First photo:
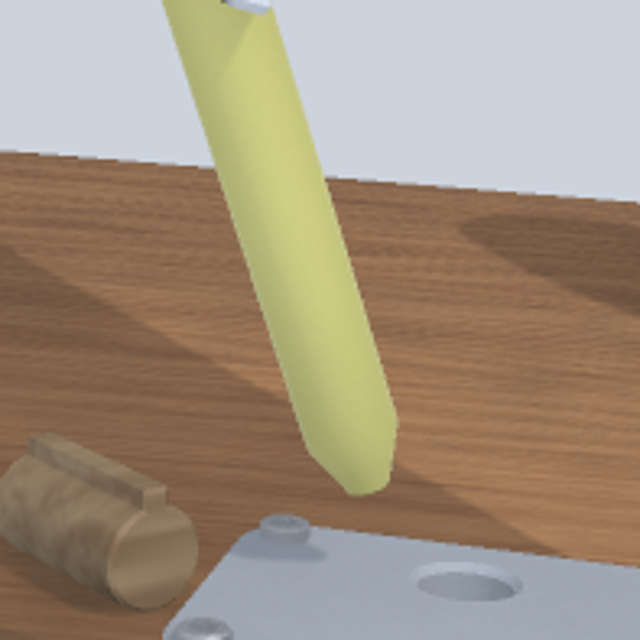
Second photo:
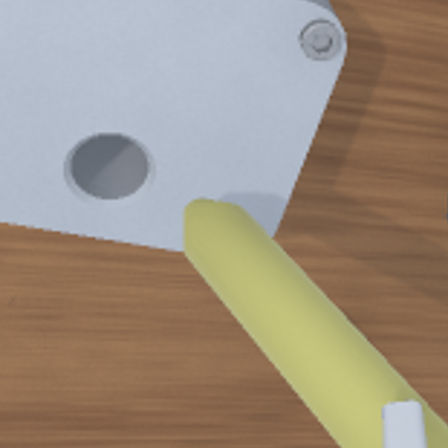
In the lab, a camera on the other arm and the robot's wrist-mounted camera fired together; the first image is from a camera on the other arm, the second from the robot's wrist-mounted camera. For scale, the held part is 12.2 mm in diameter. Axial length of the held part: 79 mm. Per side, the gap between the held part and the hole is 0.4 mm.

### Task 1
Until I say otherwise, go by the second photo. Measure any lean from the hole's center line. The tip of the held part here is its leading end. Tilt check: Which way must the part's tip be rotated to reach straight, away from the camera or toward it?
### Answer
The tip must be rotated 2.9° away from the camera.
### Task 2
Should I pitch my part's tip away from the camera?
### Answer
Yes.
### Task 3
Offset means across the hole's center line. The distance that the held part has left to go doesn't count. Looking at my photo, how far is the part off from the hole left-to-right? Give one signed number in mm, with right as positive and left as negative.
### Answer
+13.3 mm
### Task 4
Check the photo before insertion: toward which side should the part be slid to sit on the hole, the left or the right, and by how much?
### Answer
The left, 13.3 mm
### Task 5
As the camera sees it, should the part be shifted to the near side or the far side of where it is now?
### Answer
the near side
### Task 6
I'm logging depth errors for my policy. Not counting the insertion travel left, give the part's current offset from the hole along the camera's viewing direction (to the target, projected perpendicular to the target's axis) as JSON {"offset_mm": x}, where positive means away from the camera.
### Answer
{"offset_mm": 2.3}
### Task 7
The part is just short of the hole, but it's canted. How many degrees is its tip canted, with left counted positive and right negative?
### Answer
+20.3°
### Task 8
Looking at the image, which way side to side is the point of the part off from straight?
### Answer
Left
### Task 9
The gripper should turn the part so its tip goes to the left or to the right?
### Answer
So the tip goes to the right.
